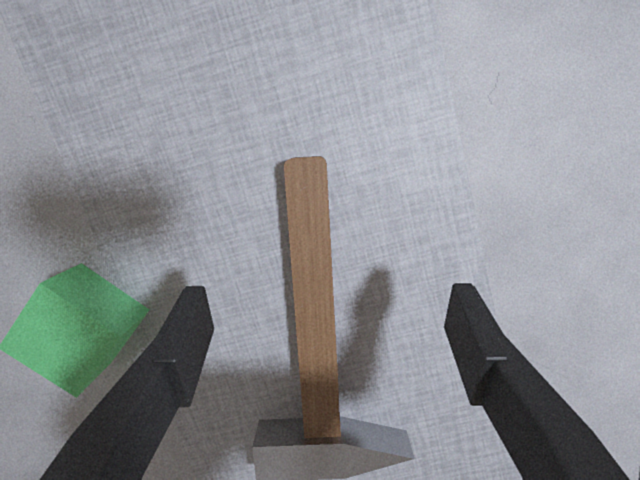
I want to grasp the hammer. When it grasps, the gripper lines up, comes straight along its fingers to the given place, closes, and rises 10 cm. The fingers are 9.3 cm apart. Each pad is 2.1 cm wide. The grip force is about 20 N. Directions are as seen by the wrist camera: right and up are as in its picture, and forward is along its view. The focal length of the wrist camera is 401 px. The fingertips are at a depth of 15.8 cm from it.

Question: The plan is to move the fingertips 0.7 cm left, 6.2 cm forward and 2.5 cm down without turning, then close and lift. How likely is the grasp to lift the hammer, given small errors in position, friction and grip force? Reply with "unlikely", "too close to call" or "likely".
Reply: likely

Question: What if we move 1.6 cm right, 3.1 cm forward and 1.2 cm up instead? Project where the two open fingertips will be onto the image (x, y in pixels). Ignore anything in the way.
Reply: [261, 272] and [459, 270]

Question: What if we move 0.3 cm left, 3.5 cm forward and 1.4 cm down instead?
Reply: [223, 325] and [417, 324]

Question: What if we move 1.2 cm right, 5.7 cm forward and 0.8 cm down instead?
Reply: [261, 305] and [436, 304]

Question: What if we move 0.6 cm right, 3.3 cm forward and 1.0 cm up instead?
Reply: [241, 275] and [437, 273]
